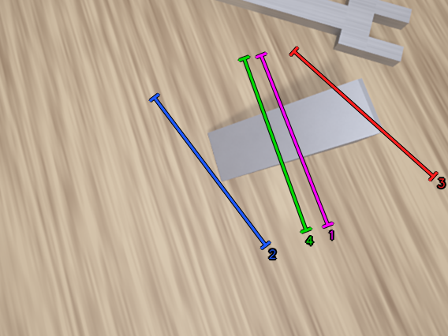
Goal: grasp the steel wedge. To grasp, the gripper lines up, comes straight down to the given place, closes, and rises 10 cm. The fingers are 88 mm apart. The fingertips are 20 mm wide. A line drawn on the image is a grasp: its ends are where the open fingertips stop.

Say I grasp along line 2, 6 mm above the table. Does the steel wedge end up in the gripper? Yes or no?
No
